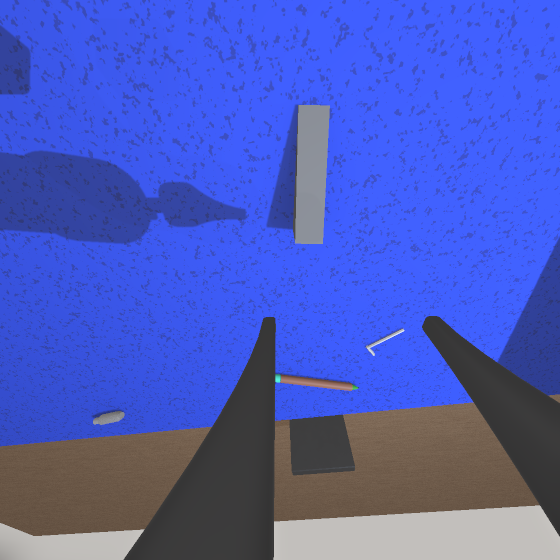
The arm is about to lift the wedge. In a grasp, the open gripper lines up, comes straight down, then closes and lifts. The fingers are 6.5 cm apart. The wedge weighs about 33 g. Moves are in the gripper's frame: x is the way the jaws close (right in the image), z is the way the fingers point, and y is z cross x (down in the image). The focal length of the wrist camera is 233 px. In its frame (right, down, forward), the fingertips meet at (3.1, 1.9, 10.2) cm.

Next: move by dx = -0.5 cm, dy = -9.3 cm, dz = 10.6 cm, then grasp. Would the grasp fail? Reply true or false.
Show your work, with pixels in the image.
Open fingertips: (268, 93) and (372, 93)
Their height above the table: 2.3 cm
Way in: clear.
Between the pads: nothing. They close 1.9 cm short of it.
Answer: true

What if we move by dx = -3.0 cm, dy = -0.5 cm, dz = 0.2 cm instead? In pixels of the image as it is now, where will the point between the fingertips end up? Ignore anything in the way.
(281, 310)

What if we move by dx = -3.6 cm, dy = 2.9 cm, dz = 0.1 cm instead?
(270, 364)

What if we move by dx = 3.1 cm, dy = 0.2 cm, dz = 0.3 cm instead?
(414, 320)

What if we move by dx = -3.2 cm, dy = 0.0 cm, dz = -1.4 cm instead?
(277, 346)
